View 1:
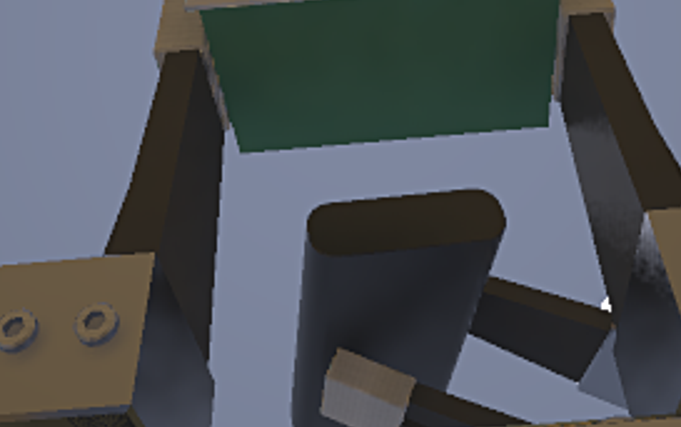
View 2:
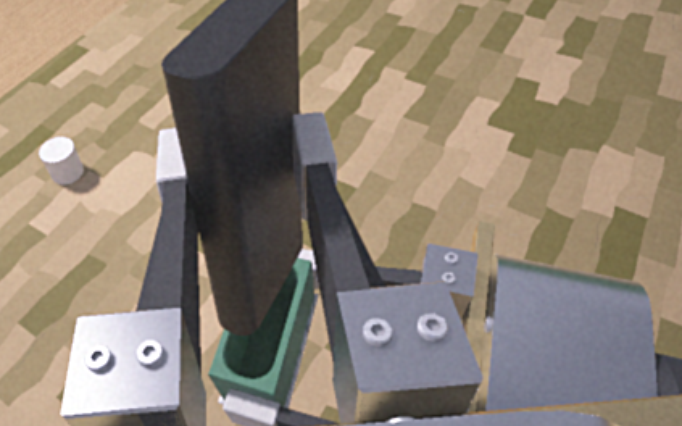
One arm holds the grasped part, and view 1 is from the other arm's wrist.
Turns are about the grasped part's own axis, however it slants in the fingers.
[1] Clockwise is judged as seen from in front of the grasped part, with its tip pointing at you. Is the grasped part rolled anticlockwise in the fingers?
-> Yes
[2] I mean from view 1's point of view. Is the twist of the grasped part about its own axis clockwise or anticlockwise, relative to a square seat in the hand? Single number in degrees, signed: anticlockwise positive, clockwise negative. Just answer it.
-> 32
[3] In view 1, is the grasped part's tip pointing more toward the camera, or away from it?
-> Toward
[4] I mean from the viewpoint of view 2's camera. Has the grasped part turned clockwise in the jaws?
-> Yes
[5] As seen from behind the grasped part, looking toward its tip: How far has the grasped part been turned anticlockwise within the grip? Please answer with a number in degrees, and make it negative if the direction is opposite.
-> -32
